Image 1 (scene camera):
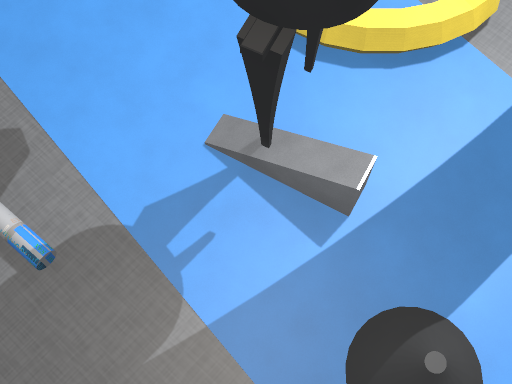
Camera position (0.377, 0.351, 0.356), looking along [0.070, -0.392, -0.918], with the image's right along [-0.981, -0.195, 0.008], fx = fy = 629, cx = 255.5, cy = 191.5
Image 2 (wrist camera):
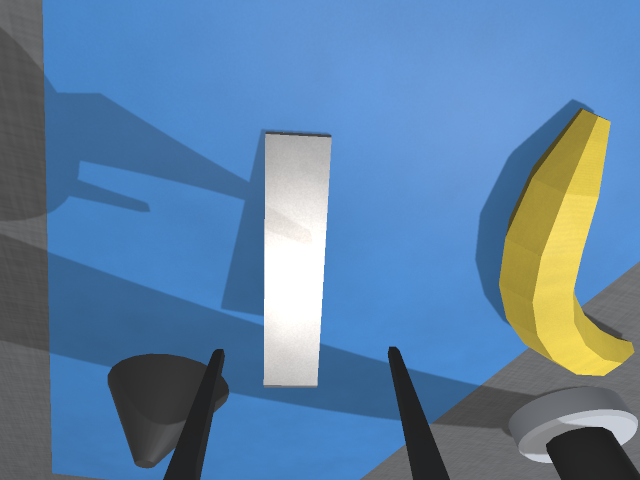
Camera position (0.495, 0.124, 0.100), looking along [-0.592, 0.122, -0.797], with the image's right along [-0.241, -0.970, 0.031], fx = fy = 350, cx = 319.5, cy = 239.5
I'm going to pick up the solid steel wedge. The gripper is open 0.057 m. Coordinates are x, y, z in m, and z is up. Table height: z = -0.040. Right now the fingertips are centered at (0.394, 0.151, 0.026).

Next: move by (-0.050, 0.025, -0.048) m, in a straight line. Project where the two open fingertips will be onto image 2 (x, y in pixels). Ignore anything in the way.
(234, 337) and (338, 336)

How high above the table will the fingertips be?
0.018 m

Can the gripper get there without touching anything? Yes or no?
Yes
